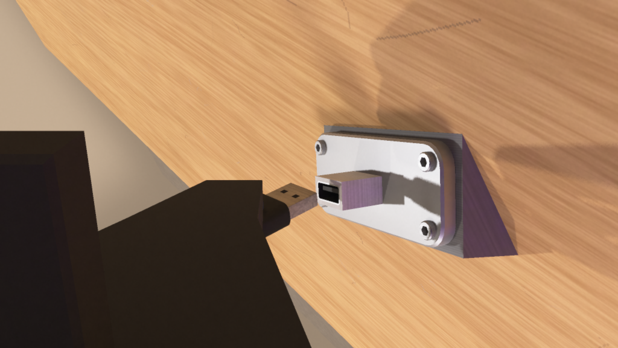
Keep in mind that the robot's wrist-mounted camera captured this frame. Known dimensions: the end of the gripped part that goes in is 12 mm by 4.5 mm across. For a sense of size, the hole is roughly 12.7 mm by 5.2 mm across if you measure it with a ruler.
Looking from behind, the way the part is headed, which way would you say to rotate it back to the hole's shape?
Counterclockwise.

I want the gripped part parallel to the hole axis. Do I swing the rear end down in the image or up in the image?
Up

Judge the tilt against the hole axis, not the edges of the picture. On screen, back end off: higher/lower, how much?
Lower, 15°

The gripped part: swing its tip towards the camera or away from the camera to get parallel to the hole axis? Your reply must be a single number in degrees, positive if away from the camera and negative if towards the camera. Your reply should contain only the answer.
-10

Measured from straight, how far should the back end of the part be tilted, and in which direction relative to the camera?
10°, away from the camera

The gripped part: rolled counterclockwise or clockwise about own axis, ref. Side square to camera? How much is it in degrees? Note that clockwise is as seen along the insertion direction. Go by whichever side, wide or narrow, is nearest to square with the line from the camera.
Clockwise, 32 degrees

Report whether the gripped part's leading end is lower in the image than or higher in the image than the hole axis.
Higher

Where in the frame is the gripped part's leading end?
(304, 193)

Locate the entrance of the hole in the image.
(328, 192)

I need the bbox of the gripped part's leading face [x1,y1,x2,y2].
[290, 182, 318, 205]

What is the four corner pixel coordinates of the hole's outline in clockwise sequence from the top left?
(318, 182), (338, 187), (339, 203), (318, 198)

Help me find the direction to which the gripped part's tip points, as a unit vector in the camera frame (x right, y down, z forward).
[0.73, -0.34, 0.59]

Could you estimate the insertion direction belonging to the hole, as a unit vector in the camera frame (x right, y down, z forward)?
[0.88, -0.11, 0.46]

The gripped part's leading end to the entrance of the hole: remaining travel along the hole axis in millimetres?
8.0 mm

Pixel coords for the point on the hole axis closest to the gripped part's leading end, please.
(305, 196)

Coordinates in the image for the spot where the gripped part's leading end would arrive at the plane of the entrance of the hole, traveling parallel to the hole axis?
(326, 190)
